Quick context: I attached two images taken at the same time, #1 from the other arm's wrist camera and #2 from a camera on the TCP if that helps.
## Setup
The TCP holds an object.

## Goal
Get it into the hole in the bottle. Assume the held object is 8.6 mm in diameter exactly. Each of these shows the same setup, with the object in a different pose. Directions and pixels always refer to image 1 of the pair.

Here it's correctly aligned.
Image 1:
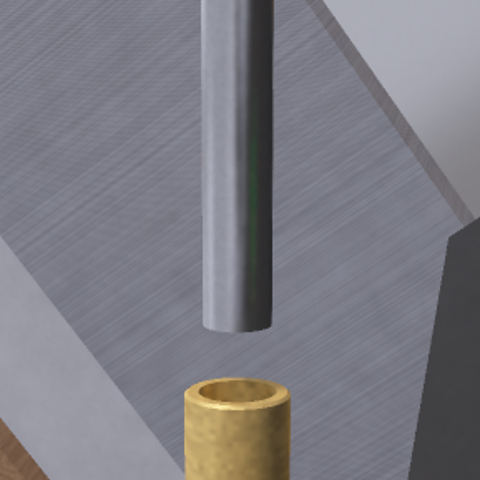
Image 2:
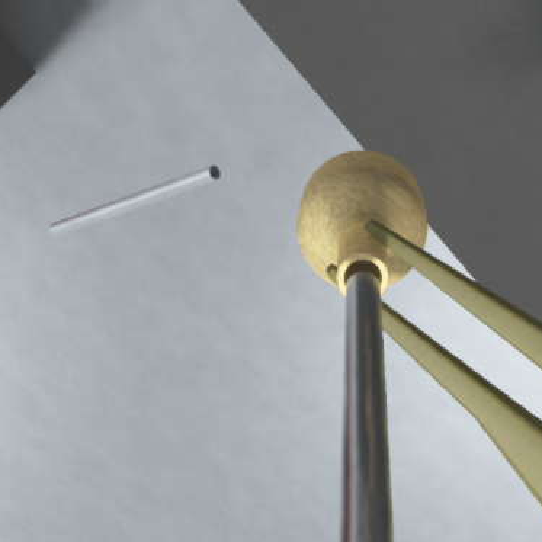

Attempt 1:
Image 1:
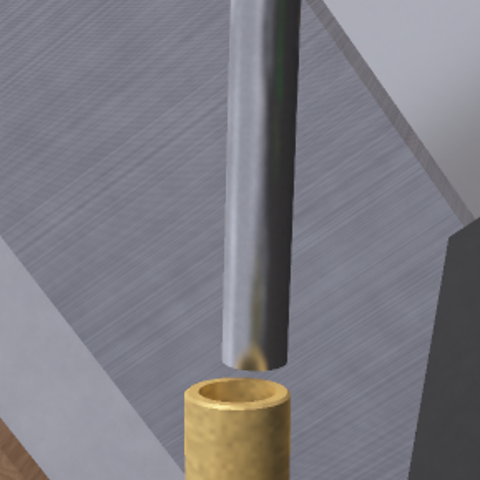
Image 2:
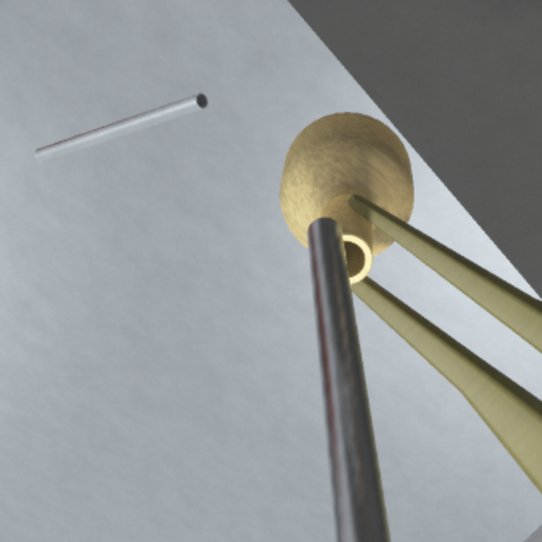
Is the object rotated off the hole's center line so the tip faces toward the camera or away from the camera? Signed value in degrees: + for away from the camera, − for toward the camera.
4
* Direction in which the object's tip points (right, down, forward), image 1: [-0.03, 0.94, 0.33]

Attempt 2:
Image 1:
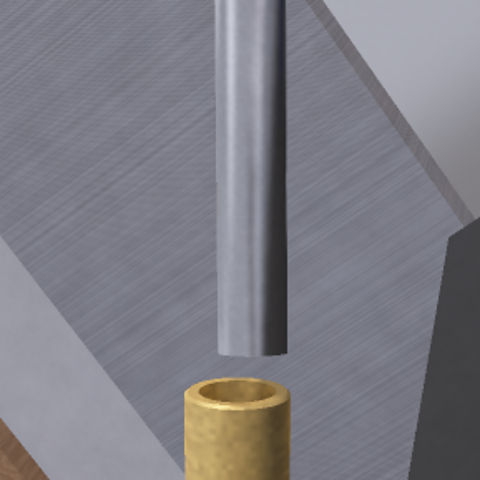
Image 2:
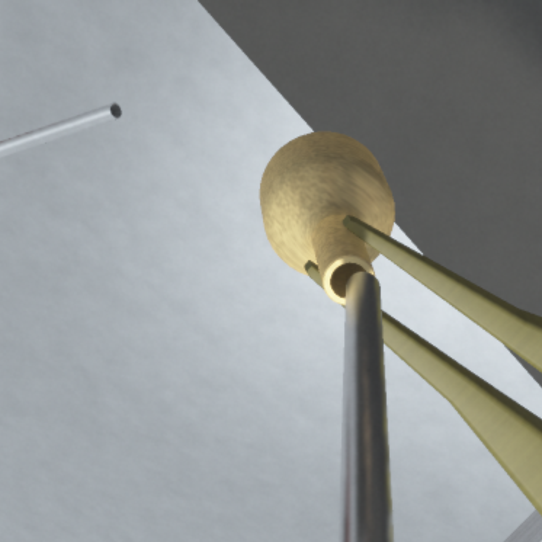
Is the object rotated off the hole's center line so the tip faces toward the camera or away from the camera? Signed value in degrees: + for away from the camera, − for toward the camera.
-9
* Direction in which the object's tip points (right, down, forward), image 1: [0.01, 0.99, 0.13]

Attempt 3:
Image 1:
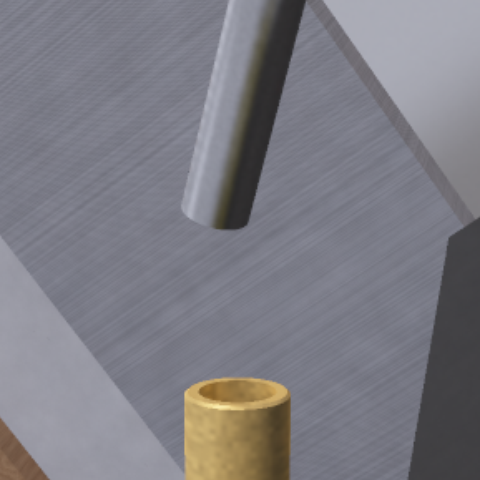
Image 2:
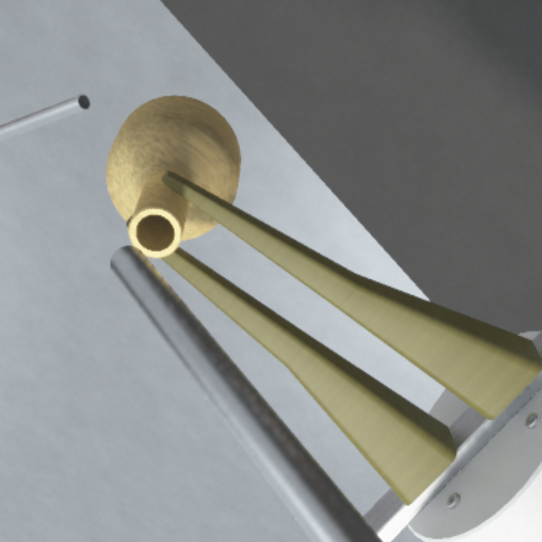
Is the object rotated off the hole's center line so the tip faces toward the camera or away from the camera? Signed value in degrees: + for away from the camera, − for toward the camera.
17
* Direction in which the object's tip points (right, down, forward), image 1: [-0.22, 0.82, 0.52]

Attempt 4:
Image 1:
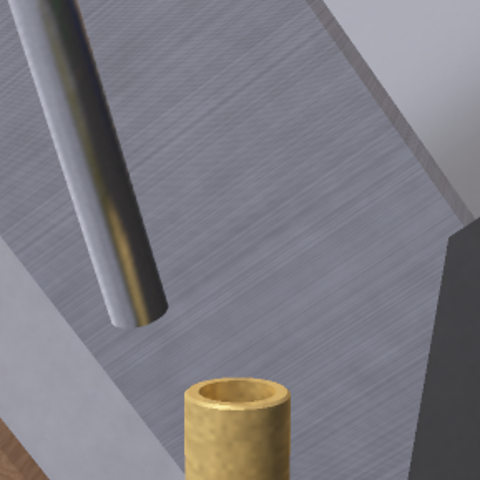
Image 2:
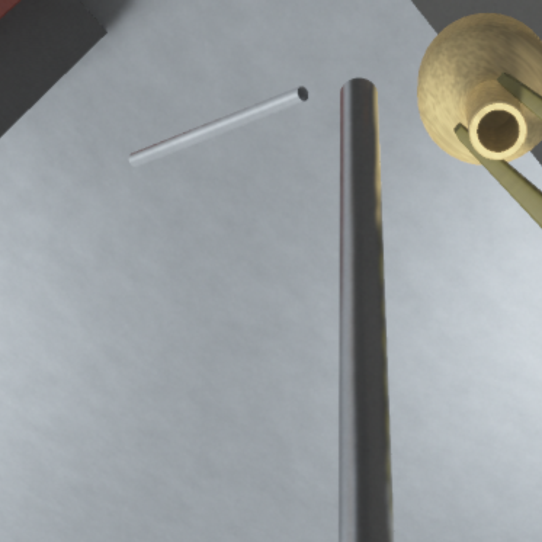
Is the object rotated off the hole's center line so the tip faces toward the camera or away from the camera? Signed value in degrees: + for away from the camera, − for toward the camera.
15
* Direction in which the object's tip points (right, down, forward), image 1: [0.23, 0.83, 0.51]
